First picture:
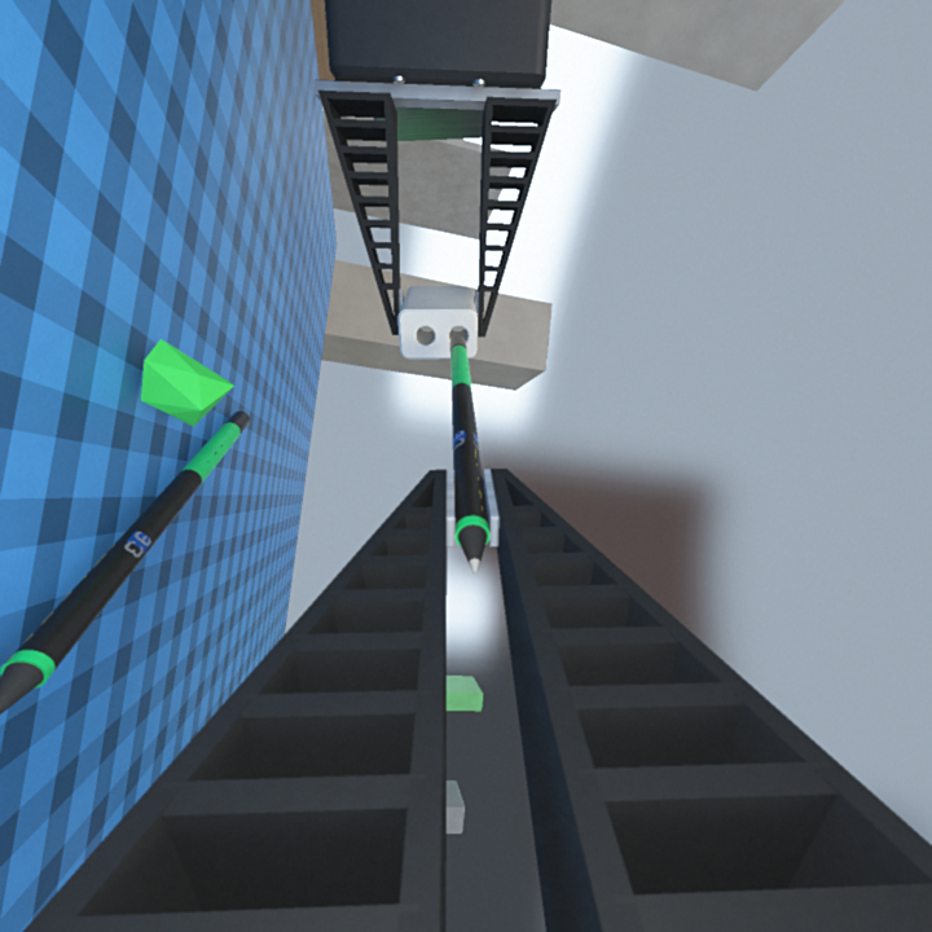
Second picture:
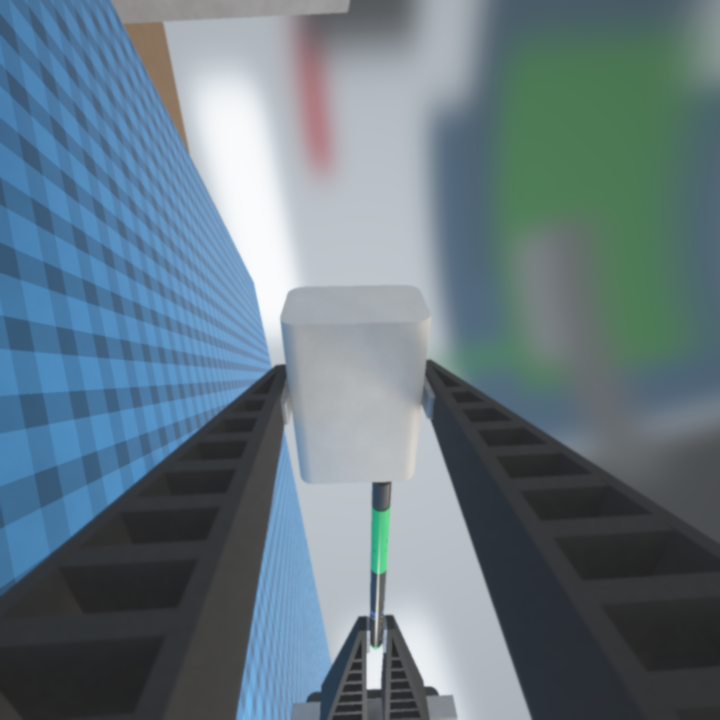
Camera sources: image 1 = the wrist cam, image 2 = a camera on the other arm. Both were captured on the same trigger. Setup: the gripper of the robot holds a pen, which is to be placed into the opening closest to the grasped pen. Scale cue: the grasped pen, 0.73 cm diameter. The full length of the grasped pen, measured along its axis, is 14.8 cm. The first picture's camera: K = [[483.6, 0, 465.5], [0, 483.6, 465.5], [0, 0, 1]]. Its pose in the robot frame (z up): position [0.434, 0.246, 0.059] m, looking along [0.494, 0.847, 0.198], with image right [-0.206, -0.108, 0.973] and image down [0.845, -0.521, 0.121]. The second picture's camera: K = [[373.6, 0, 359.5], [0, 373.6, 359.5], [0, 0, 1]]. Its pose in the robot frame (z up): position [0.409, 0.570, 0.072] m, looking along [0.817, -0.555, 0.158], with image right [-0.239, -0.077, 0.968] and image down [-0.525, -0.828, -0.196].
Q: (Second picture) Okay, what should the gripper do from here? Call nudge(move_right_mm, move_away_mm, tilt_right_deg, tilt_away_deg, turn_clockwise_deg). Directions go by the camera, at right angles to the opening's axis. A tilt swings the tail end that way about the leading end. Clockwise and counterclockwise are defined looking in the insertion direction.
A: nudge(0.6, 0.1, 0, 0, 0)

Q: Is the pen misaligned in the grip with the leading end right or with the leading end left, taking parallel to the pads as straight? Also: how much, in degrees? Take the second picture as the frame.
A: 0°
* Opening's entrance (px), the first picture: (458, 336)
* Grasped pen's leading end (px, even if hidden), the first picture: (457, 342)
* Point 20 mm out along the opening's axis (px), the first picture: (459, 349)
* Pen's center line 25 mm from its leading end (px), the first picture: (459, 360)
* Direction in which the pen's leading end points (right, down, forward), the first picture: [-0.04, -0.51, 0.86]
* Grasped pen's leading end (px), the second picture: (382, 476)
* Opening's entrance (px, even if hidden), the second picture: (384, 454)
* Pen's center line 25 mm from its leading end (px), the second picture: (380, 518)
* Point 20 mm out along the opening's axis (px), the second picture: (382, 492)
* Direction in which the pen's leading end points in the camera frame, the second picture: [-0.01, -0.84, -0.54]
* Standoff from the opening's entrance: 10.8 mm
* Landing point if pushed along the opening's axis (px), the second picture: (382, 455)
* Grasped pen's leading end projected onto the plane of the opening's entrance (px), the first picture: (457, 336)
